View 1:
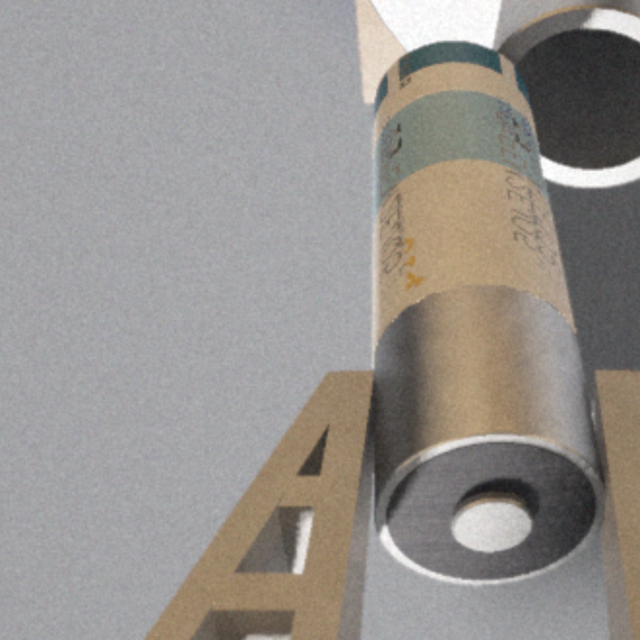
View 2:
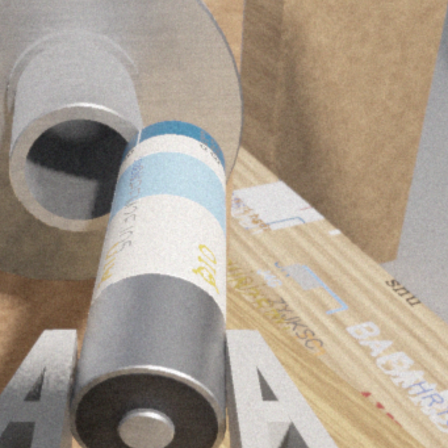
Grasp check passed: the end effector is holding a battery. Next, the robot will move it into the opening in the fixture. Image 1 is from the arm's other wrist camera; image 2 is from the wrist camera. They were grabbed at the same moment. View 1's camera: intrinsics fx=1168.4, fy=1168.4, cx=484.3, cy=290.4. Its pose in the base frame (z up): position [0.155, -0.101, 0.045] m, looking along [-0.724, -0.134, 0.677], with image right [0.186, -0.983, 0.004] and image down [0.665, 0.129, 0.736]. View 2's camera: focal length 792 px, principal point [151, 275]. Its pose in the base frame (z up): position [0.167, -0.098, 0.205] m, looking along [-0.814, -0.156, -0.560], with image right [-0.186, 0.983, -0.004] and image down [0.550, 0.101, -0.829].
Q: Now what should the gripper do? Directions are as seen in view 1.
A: Swing the battery's back end 9.9° left and 3.8° farther from the camera, pivoting on its tip. Move the battery 18.4 mm right and 2.9 mm closer to the camera. Then slide it straight in.
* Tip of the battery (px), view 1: [451, 108]
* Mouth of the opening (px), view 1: [590, 102]
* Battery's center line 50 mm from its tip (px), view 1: [476, 362]
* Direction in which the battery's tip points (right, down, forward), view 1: [-0.07, -0.64, 0.76]
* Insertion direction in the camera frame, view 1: [0.11, -0.67, 0.73]
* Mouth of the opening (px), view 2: [81, 171]
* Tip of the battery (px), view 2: [173, 167]
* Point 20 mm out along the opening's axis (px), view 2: [84, 220]
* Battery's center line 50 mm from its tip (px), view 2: [156, 327]
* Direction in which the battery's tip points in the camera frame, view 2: [0.07, -0.60, 0.80]
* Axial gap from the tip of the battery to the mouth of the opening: 1.9 mm
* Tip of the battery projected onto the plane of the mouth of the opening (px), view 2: [172, 163]
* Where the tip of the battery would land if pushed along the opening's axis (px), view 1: [453, 100]
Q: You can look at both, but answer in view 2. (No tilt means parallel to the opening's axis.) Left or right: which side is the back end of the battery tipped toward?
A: Left
